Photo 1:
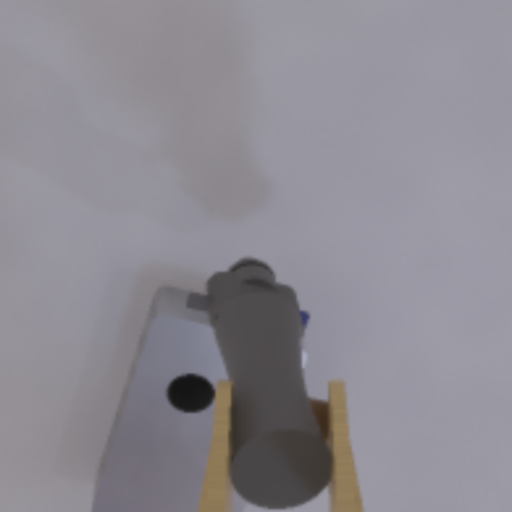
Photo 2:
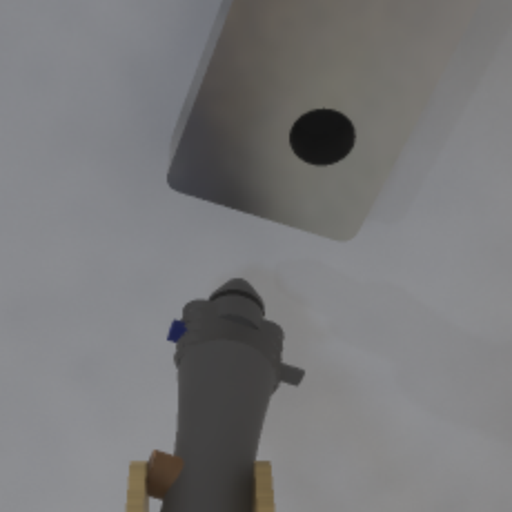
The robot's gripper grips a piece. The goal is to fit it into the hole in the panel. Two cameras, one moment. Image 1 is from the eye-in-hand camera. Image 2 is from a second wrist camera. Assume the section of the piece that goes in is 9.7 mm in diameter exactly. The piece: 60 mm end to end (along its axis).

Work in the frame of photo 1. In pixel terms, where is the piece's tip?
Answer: (247, 268)
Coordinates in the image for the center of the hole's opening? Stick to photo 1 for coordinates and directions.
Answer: (190, 393)
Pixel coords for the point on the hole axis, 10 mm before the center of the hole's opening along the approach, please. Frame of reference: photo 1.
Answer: (189, 423)
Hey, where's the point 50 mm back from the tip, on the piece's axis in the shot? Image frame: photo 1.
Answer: (275, 428)
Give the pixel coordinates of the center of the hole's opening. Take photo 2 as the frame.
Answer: (322, 137)
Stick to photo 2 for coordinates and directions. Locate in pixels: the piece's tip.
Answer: (238, 289)
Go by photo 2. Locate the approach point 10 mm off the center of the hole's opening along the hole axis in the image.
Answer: (323, 174)
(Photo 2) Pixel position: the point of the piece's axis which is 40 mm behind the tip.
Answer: (214, 462)
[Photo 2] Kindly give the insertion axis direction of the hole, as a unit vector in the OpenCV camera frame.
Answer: [0.05, -0.70, 0.72]
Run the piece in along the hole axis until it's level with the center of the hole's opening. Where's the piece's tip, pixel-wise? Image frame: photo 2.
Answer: (238, 288)
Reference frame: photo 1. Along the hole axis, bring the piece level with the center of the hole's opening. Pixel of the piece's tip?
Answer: (247, 267)
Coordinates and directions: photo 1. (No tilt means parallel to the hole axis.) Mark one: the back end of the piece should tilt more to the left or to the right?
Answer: left
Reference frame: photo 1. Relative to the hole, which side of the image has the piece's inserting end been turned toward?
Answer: Left
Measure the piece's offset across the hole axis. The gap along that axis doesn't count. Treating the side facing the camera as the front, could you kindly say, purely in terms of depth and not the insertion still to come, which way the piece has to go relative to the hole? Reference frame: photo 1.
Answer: Toward the back
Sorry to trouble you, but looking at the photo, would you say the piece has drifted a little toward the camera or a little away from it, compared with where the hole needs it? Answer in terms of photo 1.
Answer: toward
